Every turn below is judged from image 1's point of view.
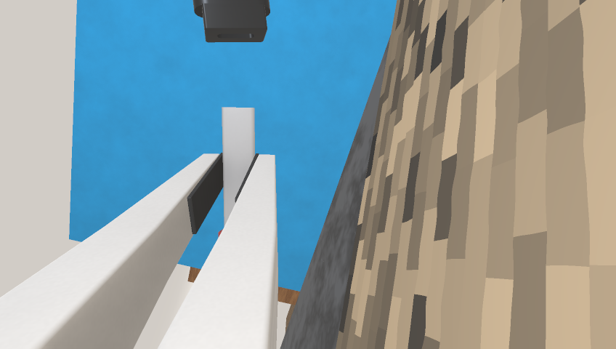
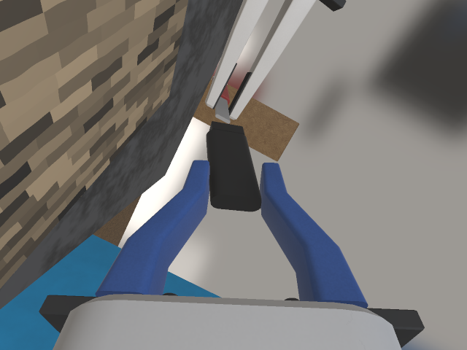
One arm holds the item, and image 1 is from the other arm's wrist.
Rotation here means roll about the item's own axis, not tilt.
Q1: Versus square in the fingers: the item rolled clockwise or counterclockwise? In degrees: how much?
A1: 14.3° counterclockwise
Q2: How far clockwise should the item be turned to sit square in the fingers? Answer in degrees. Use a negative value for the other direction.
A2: 14.3
